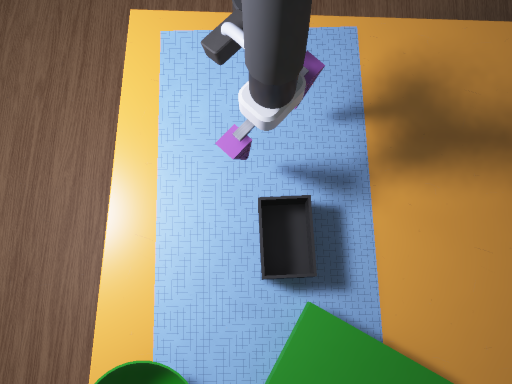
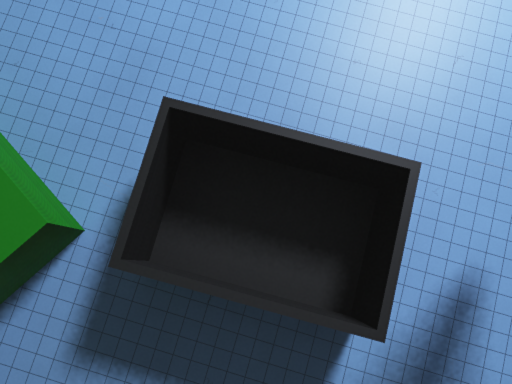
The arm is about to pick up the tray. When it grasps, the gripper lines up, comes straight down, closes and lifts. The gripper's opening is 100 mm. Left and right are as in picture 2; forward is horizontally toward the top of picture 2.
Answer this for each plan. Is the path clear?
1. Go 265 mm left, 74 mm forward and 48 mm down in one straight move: No.
